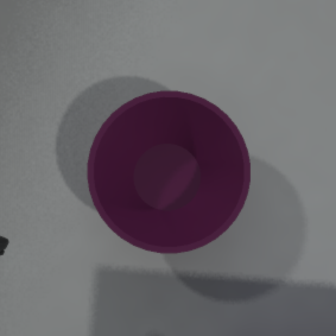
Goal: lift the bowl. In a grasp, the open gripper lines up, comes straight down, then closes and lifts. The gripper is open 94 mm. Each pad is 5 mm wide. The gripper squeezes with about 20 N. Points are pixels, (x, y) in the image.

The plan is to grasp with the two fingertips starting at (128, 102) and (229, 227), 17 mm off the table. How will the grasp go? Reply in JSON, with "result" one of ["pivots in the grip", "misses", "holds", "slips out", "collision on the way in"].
{"result": "holds"}
